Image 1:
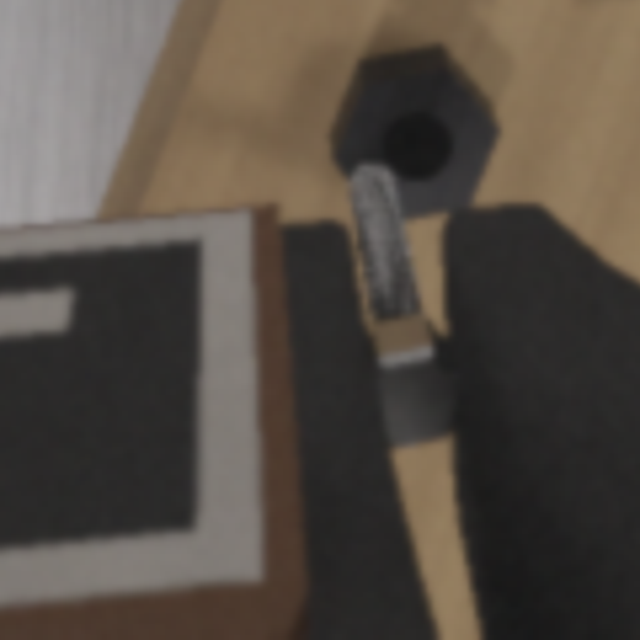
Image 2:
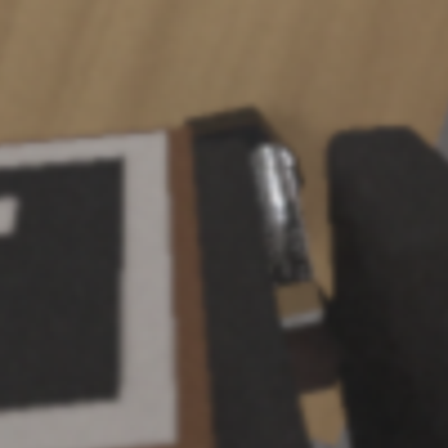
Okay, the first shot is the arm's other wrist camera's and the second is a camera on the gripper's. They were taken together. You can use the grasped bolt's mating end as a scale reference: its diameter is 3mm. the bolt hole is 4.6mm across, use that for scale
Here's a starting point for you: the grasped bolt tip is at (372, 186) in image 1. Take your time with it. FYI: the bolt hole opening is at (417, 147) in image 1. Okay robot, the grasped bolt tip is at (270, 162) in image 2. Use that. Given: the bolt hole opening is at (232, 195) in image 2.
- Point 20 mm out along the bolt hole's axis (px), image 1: (473, 391)
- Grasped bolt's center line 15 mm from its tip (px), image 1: (402, 342)
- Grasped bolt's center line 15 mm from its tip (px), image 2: (296, 303)
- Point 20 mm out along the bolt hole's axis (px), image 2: (257, 376)
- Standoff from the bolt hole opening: 0 mm
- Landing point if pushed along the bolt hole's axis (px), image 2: (270, 161)
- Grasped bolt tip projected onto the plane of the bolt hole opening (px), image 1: (372, 184)
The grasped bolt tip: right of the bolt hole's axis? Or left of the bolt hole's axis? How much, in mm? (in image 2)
Right, 3 mm
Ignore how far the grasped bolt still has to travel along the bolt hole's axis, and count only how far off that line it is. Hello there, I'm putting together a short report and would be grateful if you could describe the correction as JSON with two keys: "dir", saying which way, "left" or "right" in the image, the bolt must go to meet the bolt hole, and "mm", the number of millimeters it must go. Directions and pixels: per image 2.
{"dir": "left", "mm": 3}
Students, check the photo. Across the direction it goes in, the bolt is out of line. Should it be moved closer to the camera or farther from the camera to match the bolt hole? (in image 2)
Farther
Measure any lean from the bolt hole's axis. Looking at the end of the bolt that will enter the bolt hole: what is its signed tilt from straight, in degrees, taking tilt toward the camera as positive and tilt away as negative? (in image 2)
4.8°
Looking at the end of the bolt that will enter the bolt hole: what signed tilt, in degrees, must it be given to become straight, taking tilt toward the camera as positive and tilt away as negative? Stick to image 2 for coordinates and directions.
-4.8°
